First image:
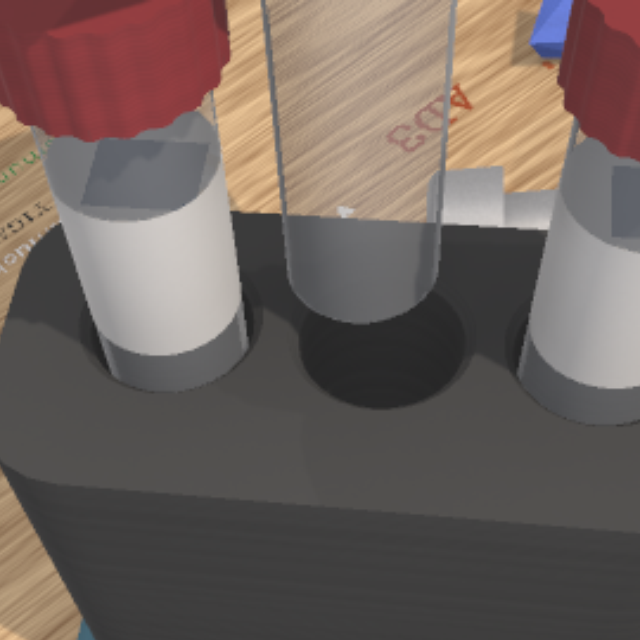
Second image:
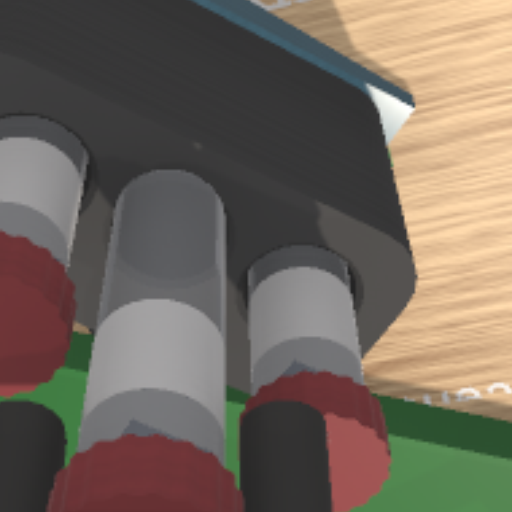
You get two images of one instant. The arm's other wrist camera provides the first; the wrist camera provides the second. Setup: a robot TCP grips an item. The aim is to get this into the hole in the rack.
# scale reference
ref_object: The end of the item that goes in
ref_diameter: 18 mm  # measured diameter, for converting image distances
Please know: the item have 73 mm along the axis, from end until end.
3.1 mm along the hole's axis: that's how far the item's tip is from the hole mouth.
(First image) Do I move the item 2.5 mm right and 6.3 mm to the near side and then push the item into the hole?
Not yet. Swing the item's rear end 2° to the near side, pivoting on its leading end. Then make that move, and push it straight in.
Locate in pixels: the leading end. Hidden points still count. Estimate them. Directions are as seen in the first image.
(362, 273)
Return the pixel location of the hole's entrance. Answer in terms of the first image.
(382, 333)
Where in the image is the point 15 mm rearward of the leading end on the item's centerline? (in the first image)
(361, 155)
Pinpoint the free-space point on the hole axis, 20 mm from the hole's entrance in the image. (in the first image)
(387, 187)
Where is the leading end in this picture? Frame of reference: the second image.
(169, 214)
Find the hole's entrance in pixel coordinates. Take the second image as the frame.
(169, 236)
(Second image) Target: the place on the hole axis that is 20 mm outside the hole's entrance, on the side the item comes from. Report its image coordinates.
(164, 311)
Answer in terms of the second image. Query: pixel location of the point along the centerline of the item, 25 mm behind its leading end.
(162, 303)
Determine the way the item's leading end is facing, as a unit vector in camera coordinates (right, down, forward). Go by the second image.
[0.01, -0.56, 0.83]
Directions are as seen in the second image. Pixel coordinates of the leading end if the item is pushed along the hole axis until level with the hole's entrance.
(170, 203)
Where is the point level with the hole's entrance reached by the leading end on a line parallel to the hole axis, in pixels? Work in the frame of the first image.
(362, 293)
